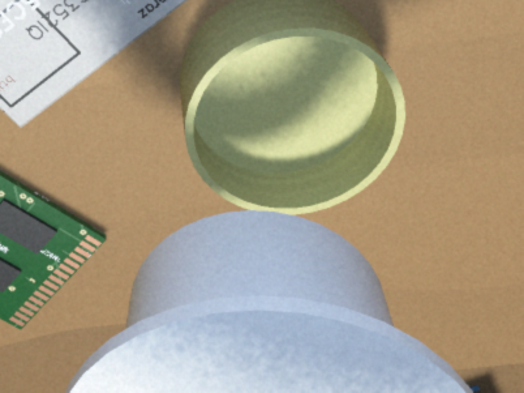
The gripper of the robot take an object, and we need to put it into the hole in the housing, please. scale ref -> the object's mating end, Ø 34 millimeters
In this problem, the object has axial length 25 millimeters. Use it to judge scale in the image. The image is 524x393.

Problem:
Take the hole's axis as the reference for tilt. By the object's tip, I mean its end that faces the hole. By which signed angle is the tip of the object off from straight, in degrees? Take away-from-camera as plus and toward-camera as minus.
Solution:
+5°
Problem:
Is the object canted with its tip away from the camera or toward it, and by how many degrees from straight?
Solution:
Tip away from the camera, 5°
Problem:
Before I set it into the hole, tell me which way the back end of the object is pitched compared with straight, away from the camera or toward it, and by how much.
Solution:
Toward the camera by 5°
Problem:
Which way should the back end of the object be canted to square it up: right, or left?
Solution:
It should be canted right.
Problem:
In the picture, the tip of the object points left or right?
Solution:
right
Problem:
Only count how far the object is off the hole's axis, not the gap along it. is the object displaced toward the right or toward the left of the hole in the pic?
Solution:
toward the left
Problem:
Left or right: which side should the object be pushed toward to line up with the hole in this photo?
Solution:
right
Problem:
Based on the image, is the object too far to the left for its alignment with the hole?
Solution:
Yes
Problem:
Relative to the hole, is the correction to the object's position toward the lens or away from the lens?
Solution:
Toward the lens
